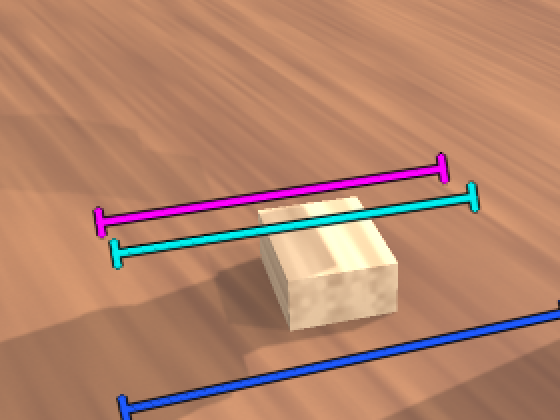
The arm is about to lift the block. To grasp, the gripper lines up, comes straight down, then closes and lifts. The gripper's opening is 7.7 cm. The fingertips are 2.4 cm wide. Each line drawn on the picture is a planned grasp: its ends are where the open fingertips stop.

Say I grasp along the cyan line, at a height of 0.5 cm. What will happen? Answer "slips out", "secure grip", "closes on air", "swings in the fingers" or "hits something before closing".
secure grip
